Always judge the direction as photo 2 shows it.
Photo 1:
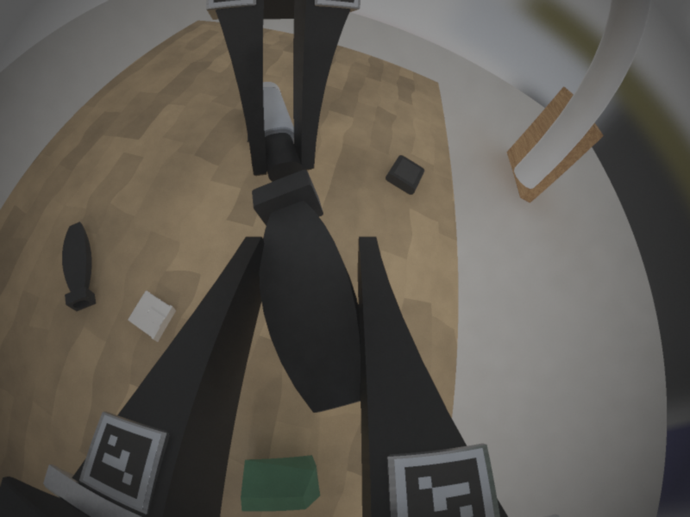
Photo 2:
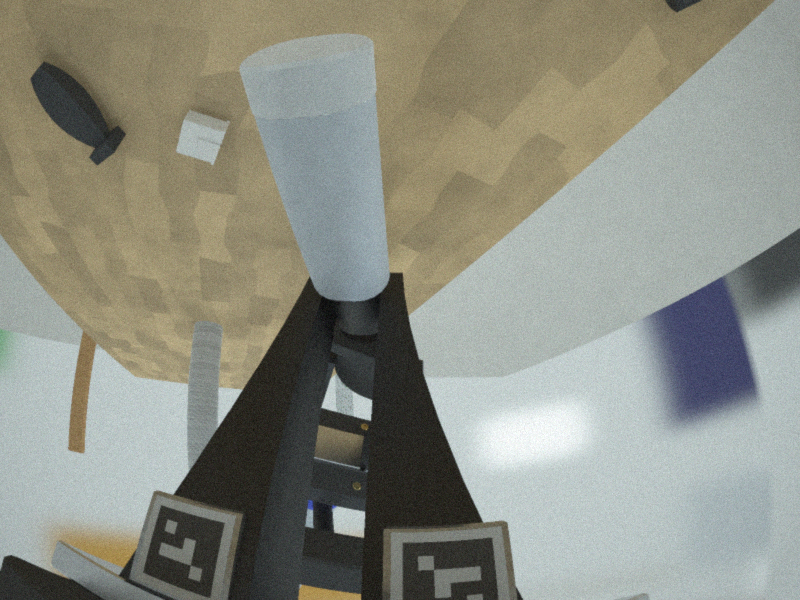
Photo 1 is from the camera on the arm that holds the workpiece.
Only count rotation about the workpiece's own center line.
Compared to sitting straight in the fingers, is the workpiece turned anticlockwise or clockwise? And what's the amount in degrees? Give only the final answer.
12° clockwise

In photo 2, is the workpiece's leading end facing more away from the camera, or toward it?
Toward

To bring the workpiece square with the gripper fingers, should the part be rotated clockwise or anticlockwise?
Anticlockwise
